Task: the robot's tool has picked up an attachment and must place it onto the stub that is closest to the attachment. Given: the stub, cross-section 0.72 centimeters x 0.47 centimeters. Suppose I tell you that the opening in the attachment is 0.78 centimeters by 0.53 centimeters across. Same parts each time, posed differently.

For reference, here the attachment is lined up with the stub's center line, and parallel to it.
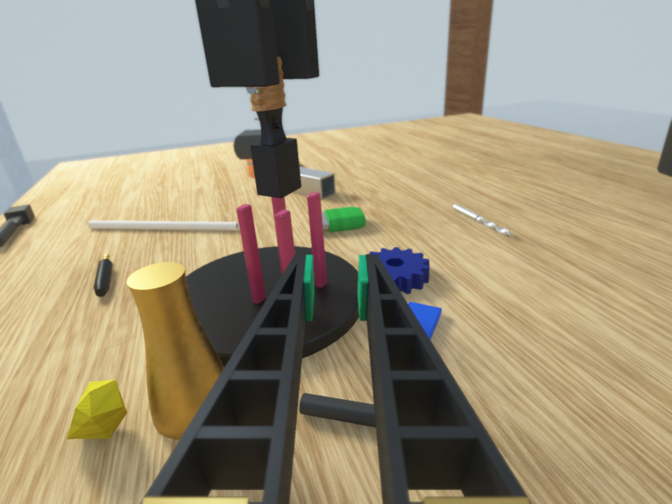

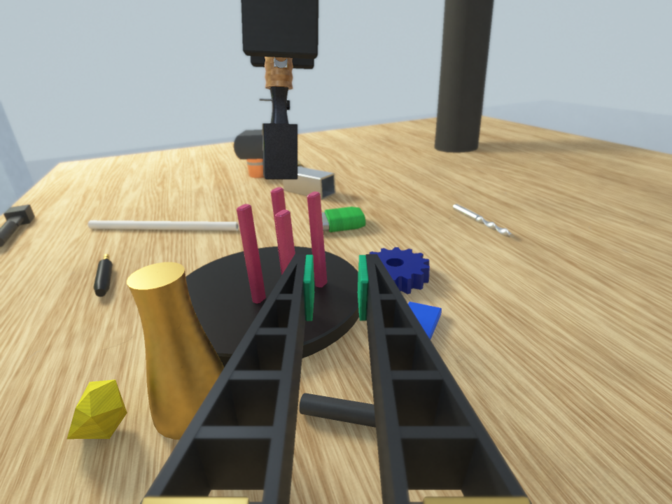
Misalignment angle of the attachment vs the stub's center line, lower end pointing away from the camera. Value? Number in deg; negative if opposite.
-10
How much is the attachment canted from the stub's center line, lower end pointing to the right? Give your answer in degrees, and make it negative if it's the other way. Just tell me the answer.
-6
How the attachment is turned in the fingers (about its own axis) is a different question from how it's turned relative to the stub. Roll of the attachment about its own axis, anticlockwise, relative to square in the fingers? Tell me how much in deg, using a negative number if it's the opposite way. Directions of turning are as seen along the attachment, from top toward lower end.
6
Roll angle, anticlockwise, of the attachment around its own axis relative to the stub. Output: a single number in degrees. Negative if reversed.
41

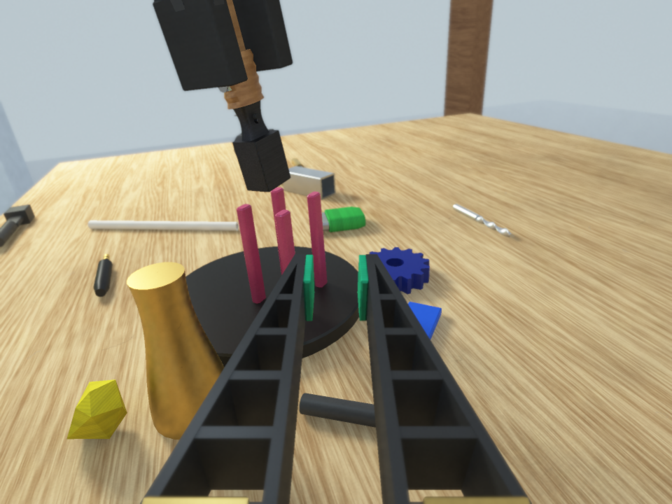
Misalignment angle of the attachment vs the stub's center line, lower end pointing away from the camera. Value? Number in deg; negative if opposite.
3
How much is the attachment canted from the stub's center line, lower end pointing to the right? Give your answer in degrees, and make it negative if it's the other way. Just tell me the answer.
8
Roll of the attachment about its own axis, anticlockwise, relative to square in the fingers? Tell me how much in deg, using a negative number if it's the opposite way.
-1
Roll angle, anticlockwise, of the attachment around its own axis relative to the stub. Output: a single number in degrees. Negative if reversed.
-4
